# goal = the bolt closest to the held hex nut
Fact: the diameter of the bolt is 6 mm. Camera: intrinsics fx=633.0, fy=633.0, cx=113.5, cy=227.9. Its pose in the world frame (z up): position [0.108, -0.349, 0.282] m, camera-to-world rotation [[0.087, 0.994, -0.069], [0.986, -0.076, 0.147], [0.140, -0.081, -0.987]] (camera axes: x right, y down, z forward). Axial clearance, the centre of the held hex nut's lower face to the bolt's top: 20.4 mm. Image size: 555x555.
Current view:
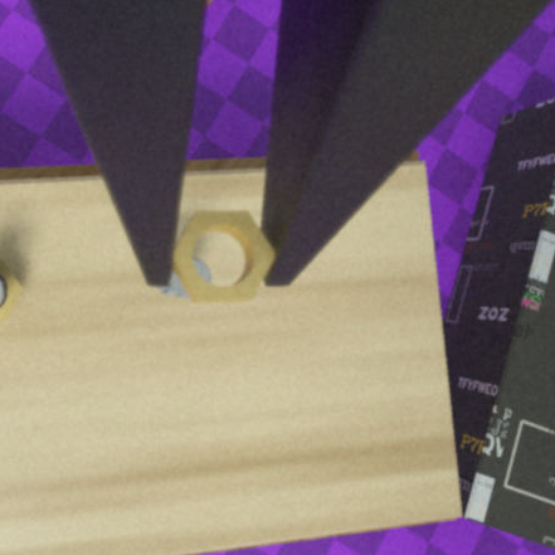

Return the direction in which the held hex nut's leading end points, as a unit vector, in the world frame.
[0.08, 0.13, -0.99]

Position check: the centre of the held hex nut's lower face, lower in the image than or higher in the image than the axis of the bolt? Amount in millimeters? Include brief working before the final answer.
Leading end at (216, 260), bolt at (193, 277)
Gap along the axis ≈ 20.4 mm
Pushed straight on, it lands at (174, 264)
Its miss has a component of 13.2 px toward the top of the picture
Scale that way ≈ 6.87 px/mm
Offset = 13.2 / 6.87 = 1.9 mm
So: 1.9 mm higher

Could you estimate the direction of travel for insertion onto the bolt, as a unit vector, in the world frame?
[0.00, 0.00, -1.00]

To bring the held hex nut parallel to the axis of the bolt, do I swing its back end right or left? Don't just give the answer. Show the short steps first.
Leading end at (216, 260)
10 mm back along its center line: (232, 250)
If it were straight, that would be at (246, 256)
The difference has a component of 13.7 px left
At about 9.78 px/mm, that's 13.7 / 9.78 = 1.4 mm
Its back end leans asin(1.4 / 10) = 8° that way, so its leading end points right
So: right

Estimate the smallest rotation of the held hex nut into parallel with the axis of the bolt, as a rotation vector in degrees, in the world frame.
[-8, 5, 0]

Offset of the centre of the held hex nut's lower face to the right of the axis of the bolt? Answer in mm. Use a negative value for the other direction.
-2.8

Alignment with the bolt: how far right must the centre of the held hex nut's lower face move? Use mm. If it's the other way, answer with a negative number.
2.8

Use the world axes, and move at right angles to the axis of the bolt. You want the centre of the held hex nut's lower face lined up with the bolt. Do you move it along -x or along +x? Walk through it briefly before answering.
Move right ≈ 2.8 mm, along [0.09, 1.00, 0.00]
Move toward the bottom of the picture ≈ 1.9 mm, along [1.00, -0.09, 0.00]
x: 2.8 × 0.09 + 1.9 × 1.0 = 2.2 mm
So: +x
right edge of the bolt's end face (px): (212, 277)
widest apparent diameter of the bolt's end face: 40 px
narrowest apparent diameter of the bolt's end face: 38 px
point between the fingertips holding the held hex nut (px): (214, 273)
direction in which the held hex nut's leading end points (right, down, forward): [0.00, 0.15, 0.99]
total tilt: 9°
